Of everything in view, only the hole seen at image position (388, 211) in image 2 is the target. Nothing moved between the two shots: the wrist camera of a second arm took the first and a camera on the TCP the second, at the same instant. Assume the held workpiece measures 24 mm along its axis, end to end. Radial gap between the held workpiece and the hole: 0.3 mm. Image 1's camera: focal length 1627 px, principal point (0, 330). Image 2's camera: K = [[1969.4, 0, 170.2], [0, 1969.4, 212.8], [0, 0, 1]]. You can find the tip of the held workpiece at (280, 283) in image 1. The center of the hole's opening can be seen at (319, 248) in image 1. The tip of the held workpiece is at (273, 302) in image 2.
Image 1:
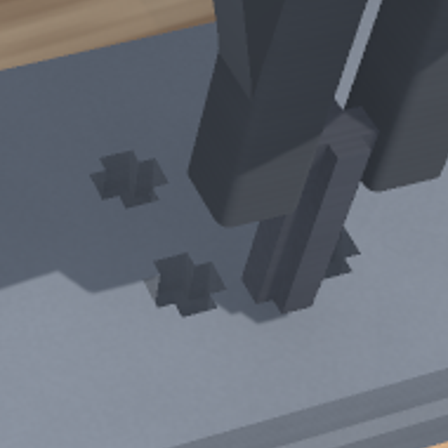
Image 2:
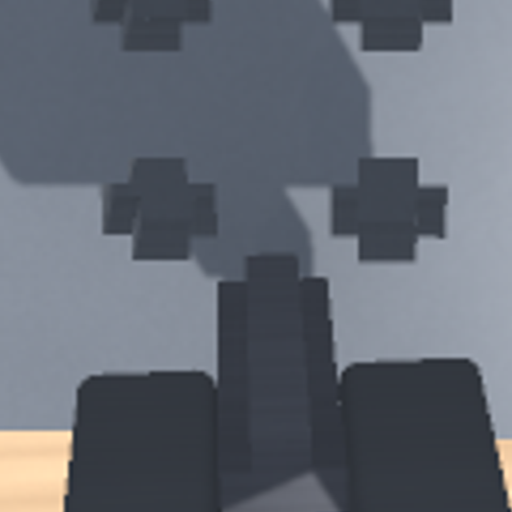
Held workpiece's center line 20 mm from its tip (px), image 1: (325, 156)
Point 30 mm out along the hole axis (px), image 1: (374, 55)
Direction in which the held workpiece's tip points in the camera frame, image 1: [-0.09, 0.62, 0.78]
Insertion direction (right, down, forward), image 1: [-0.02, 0.60, 0.80]
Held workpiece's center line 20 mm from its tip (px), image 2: (281, 456)
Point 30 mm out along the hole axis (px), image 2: (392, 440)
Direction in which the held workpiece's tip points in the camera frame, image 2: [0.02, -0.45, 0.89]
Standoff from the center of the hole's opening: 4 mm
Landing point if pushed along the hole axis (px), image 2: (275, 278)
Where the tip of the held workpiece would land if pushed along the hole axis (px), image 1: (275, 303)
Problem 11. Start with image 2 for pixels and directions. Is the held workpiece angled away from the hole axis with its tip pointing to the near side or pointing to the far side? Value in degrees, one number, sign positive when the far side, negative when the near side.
0
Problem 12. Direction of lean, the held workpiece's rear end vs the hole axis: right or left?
Right
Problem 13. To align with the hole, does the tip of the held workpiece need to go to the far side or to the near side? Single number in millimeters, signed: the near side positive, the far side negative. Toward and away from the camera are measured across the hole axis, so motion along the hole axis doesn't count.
6
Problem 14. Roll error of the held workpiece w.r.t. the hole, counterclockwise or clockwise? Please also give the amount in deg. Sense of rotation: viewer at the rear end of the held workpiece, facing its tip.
Counterclockwise, 2°
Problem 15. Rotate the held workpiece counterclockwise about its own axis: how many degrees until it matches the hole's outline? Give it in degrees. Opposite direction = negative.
-2
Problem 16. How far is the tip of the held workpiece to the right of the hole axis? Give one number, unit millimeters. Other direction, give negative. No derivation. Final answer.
-8
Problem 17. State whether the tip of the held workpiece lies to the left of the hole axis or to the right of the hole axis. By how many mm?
Left, 8 mm
